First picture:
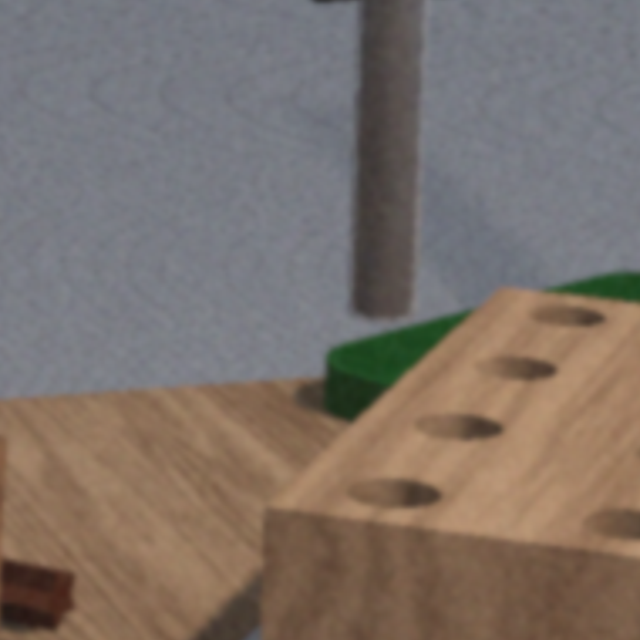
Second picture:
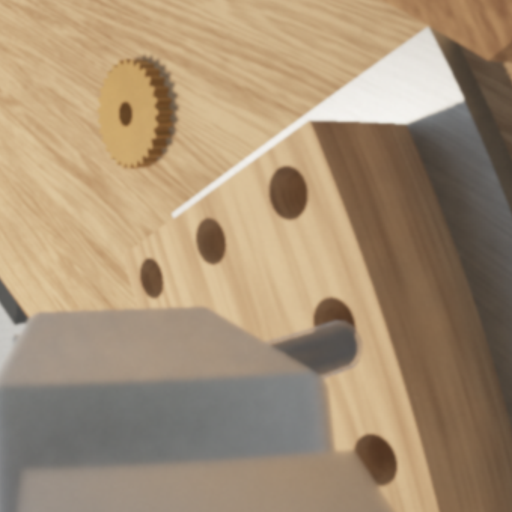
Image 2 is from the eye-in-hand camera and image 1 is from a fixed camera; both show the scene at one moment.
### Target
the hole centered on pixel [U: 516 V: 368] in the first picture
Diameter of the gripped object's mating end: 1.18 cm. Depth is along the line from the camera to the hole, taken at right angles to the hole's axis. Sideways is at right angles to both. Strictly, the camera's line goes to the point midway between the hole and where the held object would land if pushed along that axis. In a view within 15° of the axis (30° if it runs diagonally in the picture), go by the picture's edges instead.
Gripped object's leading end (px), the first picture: [381, 315]
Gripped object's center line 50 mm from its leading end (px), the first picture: [392, 23]
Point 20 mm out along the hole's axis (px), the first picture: [521, 260]
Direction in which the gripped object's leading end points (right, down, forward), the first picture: [-0.09, 0.93, 0.35]
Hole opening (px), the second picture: [375, 460]
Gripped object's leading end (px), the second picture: [345, 344]
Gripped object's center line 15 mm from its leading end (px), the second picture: [302, 358]
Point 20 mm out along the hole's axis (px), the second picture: [327, 486]
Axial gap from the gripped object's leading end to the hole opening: 16.0 mm
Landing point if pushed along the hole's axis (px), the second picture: [384, 330]
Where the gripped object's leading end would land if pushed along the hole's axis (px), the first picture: [378, 405]
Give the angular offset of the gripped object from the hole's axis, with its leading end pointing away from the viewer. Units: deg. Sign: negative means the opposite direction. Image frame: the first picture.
0
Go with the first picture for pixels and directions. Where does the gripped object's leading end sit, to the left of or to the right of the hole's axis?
Left
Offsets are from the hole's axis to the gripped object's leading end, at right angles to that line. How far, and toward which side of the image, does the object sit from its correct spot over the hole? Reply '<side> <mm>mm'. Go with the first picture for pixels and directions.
left 23.7mm
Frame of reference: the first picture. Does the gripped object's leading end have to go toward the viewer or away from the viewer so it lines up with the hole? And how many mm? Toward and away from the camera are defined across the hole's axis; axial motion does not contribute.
Away, 27.5 mm
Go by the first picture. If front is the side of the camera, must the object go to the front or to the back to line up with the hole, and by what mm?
To the back, 27.5 mm.
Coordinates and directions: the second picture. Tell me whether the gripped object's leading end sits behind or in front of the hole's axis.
In front
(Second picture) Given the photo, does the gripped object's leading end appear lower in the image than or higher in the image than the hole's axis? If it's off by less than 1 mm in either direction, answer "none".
Higher
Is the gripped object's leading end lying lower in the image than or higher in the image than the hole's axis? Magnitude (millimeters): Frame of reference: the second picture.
Higher, 30.0 mm
